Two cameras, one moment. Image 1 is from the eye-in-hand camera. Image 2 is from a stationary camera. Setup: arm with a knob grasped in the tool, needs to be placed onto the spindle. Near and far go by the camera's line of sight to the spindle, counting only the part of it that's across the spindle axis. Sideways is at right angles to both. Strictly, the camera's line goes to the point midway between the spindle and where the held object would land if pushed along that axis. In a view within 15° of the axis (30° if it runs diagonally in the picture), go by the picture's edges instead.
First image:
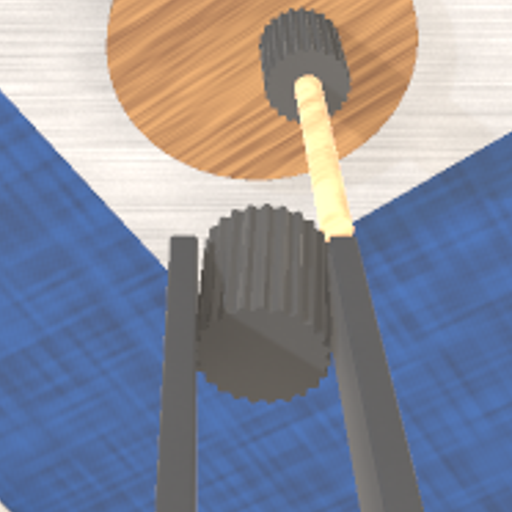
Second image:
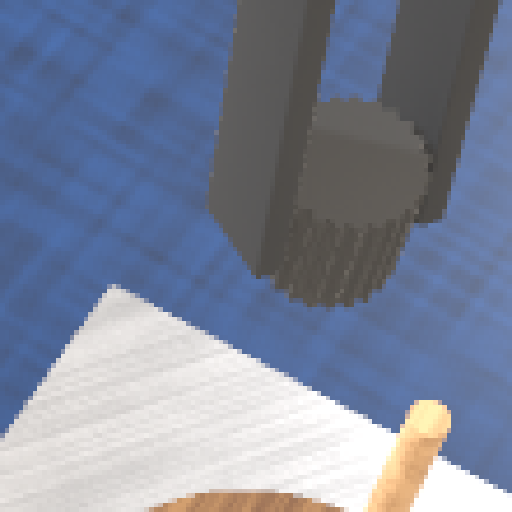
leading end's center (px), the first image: (267,251)
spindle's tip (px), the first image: (337,230)
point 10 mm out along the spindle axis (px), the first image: (345,269)
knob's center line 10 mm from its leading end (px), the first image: (264,305)
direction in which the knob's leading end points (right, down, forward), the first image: [0.09, -0.52, 0.85]
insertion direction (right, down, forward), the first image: [-0.02, -0.43, 0.90]
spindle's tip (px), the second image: (430,418)
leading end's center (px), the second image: (323,244)
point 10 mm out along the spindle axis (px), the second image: (451,373)
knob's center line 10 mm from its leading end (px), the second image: (338,201)
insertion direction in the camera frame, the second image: [-0.09, 0.53, 0.84]
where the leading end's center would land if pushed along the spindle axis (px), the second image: (281,357)
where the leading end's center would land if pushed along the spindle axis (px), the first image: (256,156)
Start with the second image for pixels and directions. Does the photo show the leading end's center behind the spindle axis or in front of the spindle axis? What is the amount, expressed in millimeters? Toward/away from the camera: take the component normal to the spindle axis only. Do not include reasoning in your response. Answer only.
0 mm
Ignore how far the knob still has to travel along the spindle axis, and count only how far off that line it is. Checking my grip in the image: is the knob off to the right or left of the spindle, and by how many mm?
Left, 20 mm
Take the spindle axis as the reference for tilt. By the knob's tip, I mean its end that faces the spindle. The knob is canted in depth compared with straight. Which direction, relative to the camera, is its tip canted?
Away from the camera
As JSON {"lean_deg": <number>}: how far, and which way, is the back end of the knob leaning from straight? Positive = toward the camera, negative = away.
{"lean_deg": 8}
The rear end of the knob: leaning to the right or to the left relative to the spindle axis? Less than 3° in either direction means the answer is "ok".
ok
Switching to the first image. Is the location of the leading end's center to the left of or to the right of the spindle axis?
left
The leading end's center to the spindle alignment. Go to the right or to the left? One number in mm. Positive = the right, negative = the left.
11
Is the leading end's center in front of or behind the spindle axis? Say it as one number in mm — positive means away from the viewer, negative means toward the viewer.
-17
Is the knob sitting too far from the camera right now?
No
